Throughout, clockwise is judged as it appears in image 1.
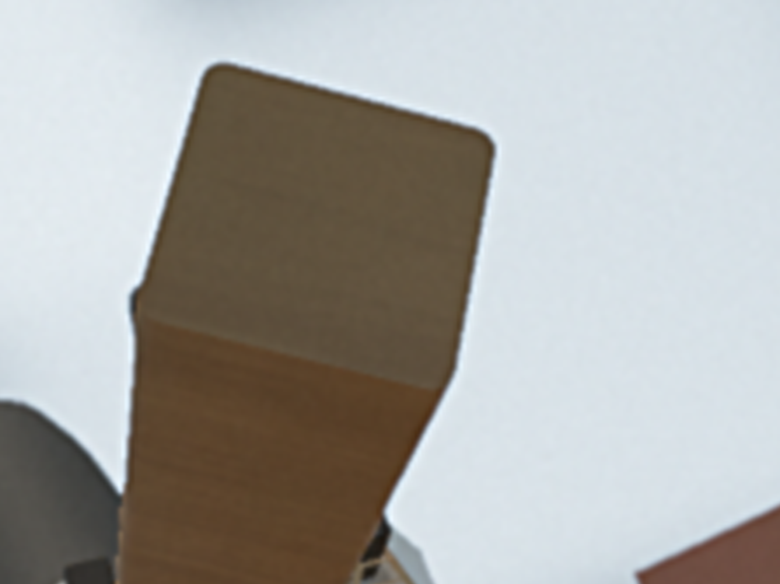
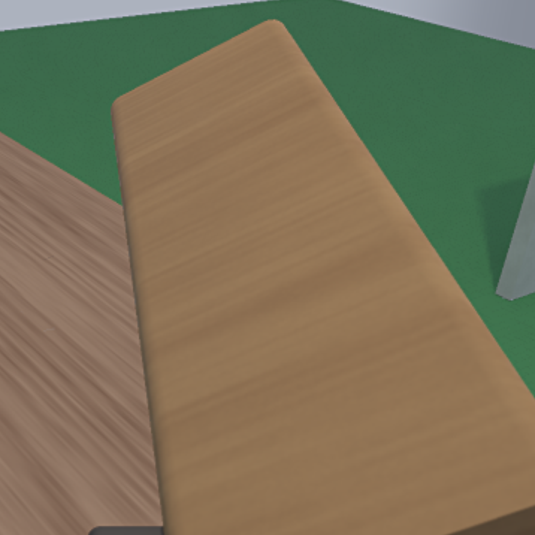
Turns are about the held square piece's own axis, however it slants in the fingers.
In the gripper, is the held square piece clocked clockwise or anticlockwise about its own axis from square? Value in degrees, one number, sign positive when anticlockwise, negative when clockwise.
-28.1
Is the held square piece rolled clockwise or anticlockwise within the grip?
clockwise
